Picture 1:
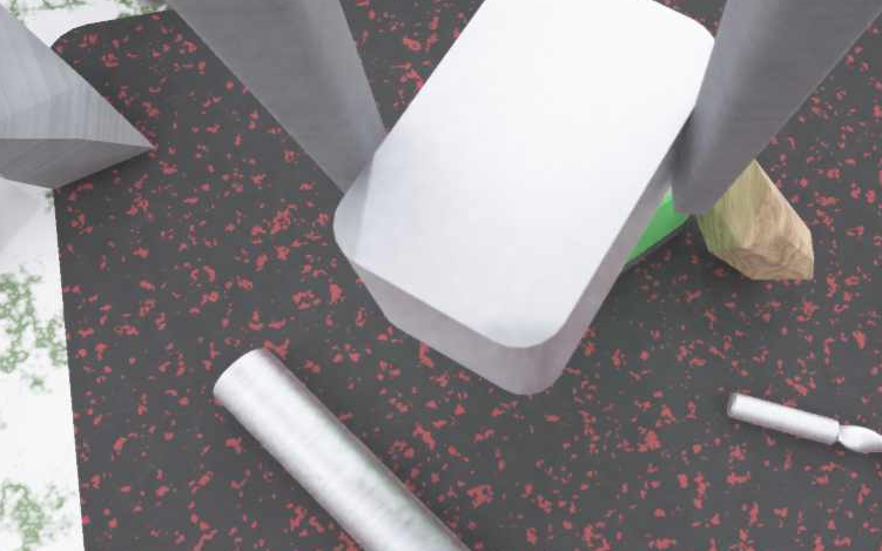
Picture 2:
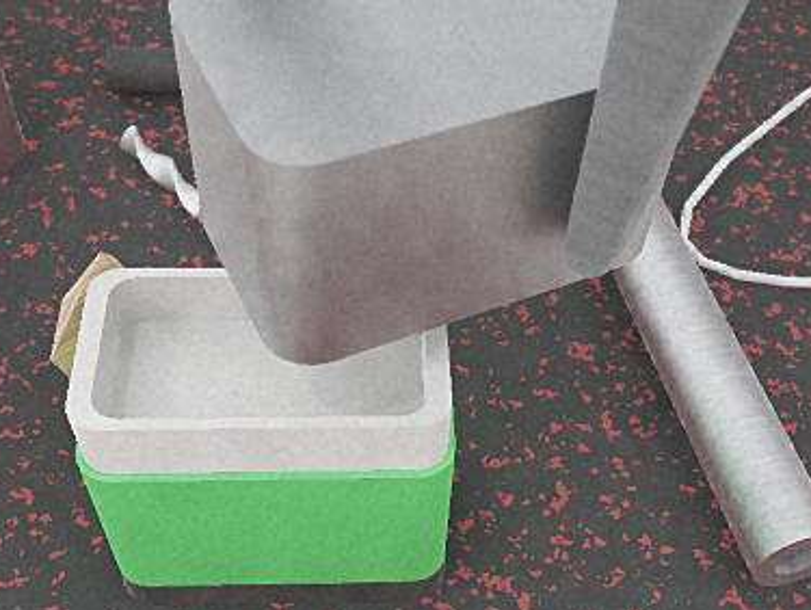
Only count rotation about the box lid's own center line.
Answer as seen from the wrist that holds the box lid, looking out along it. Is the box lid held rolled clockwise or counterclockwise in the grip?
Clockwise

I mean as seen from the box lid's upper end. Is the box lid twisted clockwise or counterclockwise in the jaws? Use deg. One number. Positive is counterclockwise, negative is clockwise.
-31

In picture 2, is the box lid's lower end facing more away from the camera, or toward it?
Away

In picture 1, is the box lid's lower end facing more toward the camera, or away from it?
Away

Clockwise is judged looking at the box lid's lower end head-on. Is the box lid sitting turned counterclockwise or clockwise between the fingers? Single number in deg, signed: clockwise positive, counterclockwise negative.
-31
